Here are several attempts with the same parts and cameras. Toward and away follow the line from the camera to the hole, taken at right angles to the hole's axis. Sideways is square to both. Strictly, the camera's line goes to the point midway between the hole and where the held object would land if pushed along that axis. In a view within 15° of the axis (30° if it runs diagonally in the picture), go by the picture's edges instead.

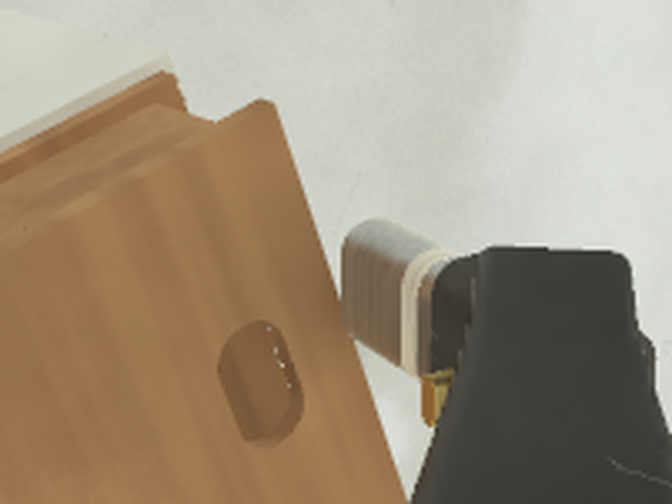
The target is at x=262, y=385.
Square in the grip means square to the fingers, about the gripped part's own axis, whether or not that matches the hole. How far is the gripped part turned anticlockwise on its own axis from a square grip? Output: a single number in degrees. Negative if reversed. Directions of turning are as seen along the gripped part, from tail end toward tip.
0
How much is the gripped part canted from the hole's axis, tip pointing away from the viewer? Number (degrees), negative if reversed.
+4
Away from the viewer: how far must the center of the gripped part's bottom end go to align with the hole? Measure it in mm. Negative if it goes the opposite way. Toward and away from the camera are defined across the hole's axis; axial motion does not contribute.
-5

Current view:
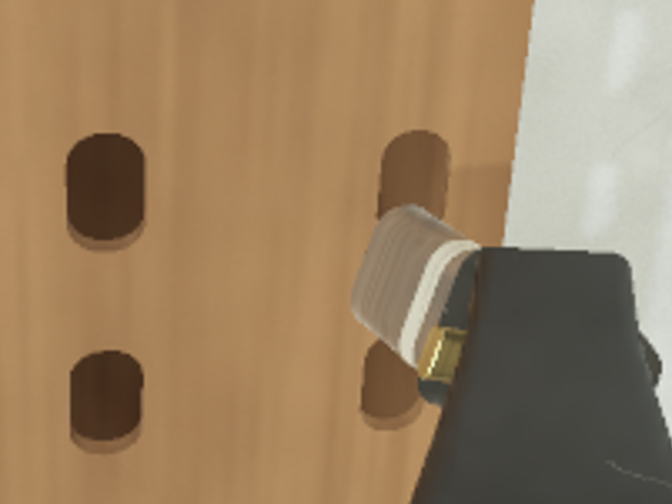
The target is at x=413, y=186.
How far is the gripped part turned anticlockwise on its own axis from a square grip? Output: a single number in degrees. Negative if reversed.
-21
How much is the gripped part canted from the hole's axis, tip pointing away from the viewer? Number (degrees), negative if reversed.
+3
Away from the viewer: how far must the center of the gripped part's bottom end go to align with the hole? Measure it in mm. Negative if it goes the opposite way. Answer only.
-1

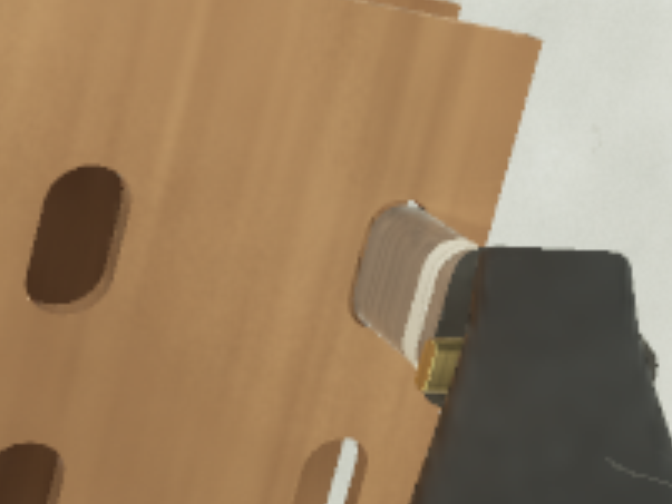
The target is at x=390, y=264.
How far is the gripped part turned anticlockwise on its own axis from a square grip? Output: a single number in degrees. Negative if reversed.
-15
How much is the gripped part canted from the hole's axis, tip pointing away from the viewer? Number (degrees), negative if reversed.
0
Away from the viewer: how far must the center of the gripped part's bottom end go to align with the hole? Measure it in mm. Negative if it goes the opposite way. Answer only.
0

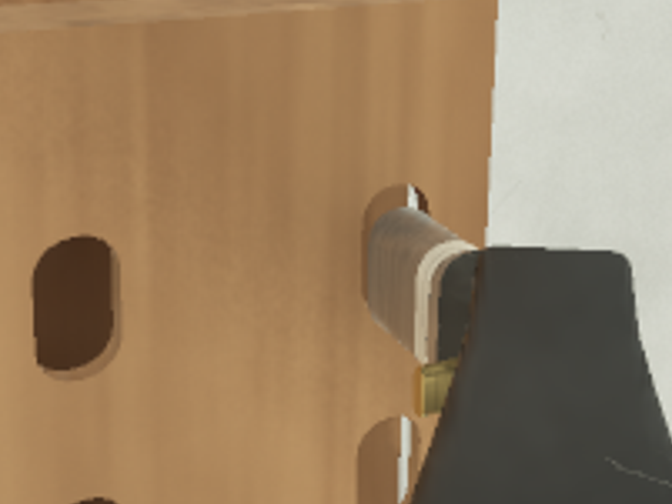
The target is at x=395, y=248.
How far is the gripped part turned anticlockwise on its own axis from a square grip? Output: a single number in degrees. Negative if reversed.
0
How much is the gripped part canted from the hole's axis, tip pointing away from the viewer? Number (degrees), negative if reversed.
+2
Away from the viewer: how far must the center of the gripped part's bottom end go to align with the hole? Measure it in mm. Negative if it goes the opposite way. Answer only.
-1

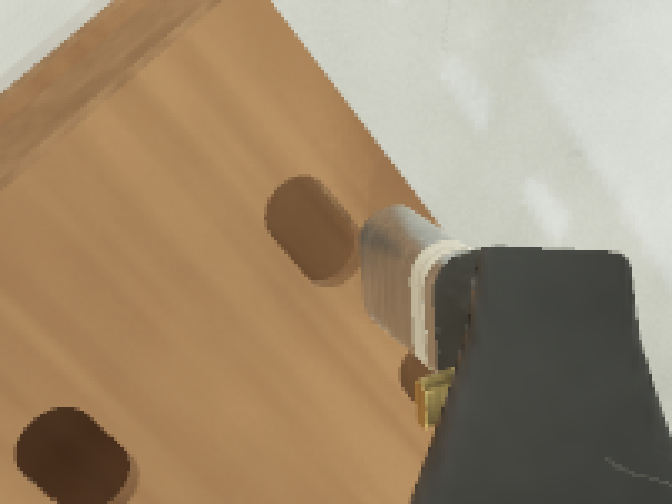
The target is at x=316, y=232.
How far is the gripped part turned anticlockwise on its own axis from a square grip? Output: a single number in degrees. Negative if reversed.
+5
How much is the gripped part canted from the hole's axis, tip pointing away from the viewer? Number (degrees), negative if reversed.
+1
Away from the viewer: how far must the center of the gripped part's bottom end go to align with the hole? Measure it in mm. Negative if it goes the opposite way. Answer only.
-5

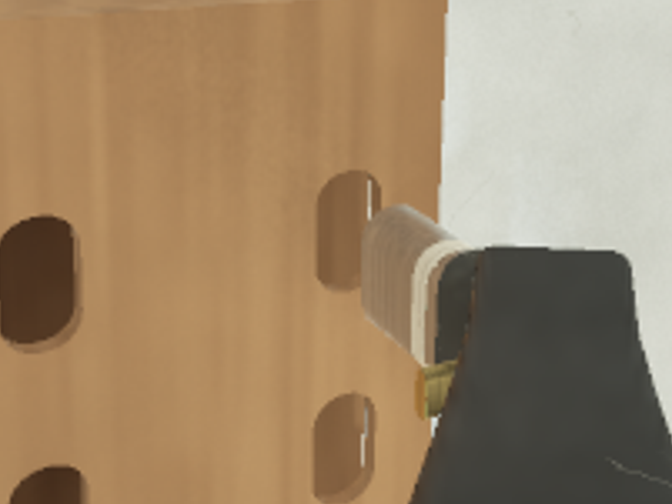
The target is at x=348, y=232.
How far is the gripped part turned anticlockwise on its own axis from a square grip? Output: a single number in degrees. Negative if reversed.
0
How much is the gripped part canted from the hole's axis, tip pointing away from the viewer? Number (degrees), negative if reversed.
0
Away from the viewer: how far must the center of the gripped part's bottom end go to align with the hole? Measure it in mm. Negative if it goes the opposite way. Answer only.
0

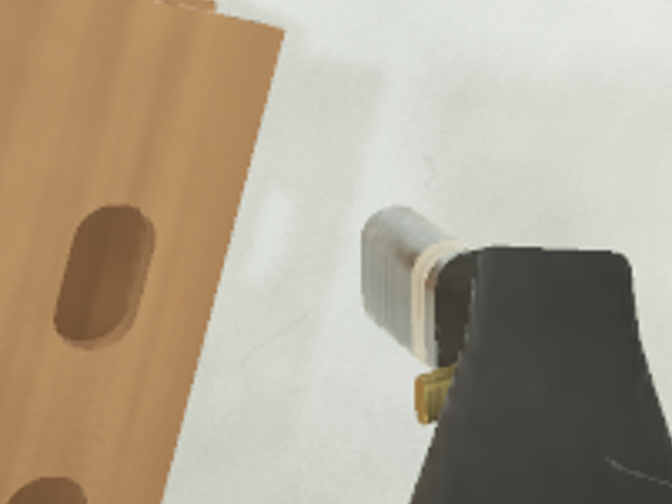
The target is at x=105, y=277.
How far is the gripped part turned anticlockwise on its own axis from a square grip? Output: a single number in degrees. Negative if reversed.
+3
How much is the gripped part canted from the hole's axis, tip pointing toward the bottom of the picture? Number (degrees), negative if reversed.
-3

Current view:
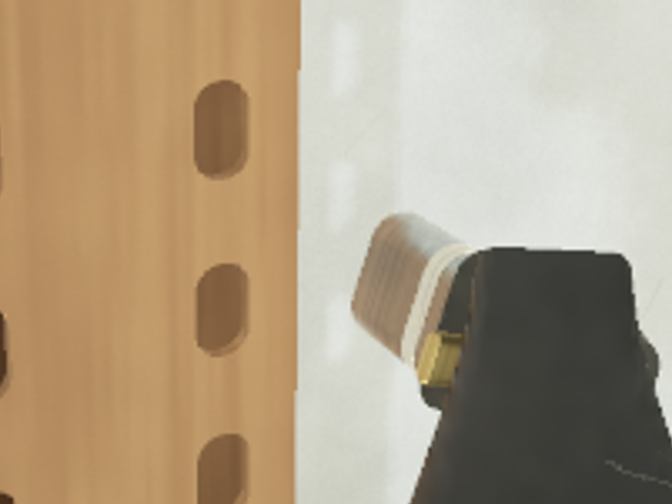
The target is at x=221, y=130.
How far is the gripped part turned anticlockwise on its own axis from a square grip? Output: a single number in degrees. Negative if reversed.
-19
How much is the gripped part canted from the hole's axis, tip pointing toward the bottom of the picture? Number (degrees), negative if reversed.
+1
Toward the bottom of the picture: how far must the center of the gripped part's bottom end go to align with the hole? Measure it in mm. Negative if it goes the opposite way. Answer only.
+2
